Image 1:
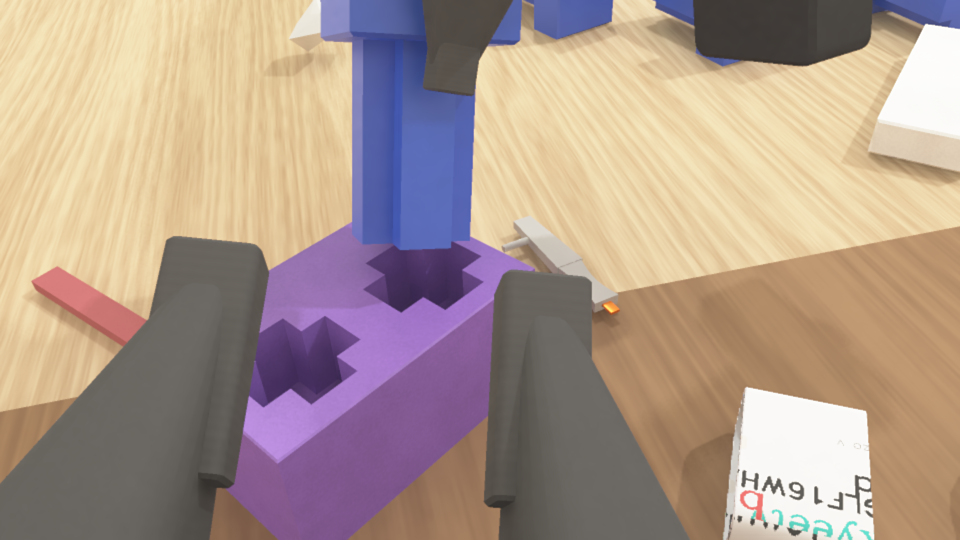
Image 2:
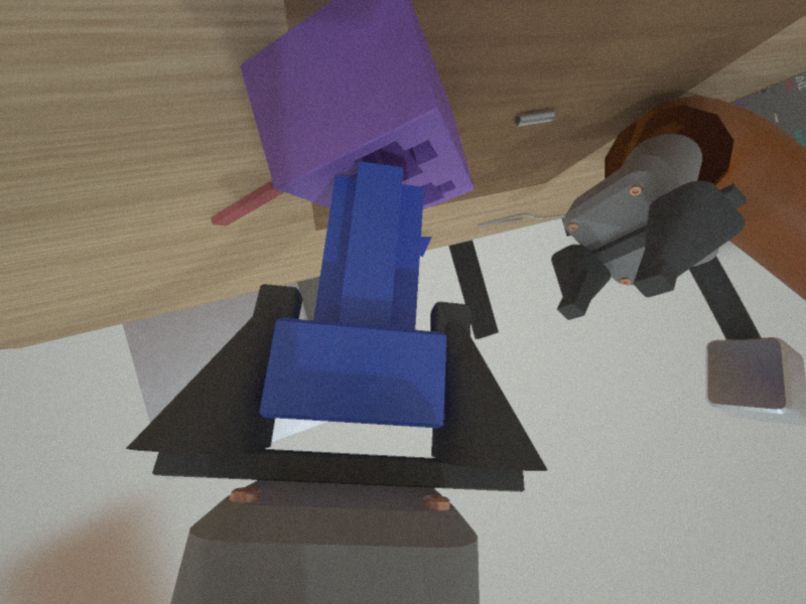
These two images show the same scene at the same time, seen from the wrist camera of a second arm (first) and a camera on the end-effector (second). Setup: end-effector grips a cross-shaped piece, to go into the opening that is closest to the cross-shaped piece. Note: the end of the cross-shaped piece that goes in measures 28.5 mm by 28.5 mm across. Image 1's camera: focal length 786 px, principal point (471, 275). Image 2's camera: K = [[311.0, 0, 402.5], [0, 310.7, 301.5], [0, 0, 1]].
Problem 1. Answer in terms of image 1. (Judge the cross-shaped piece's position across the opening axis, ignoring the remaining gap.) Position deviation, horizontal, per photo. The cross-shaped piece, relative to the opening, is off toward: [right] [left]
Left
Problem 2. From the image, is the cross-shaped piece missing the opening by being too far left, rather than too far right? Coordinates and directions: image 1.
Yes
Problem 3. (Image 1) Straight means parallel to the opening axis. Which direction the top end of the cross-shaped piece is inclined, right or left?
It is inclined to the right.
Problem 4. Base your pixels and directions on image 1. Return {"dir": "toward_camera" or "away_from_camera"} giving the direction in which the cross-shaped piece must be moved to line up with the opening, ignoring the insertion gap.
{"dir": "toward_camera"}
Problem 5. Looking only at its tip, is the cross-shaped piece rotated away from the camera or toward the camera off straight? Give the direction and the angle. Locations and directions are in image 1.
Toward the camera, 23.8°
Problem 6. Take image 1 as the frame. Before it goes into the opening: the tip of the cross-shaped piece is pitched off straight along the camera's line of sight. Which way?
Toward the lens
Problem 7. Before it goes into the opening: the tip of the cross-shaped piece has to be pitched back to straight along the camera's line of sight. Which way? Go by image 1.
Away from the lens
